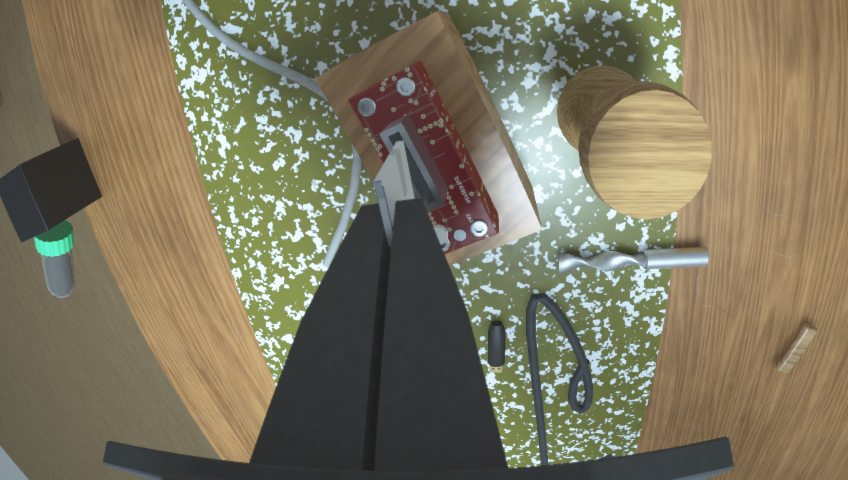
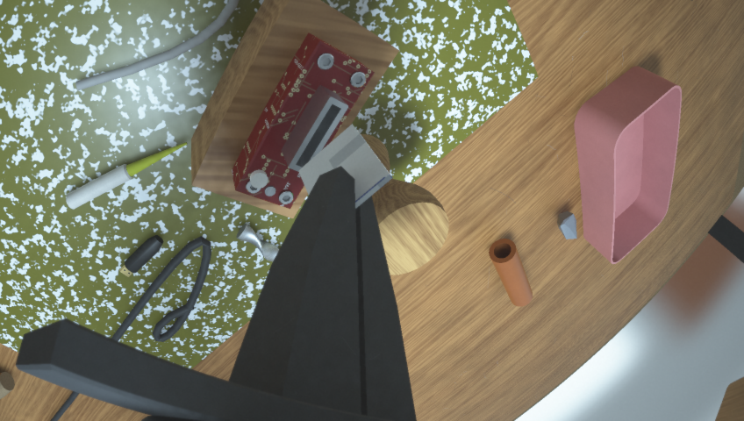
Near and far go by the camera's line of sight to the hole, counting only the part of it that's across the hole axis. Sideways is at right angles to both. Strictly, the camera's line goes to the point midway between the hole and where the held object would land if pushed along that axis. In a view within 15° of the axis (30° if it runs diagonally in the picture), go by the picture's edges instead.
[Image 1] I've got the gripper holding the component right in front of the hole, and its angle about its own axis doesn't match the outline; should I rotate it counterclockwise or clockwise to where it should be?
Rotate it 18.2° counterclockwise.

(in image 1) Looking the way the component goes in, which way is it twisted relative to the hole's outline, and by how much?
Clockwise, 18.2°

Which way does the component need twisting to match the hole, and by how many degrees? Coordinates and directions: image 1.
Counterclockwise, 18.2°

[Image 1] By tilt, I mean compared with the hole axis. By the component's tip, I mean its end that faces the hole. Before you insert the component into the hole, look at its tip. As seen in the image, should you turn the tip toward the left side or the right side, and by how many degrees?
The right side, 2.1 degrees

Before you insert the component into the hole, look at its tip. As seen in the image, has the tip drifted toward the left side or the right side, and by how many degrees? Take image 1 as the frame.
The left side, 2.1 degrees
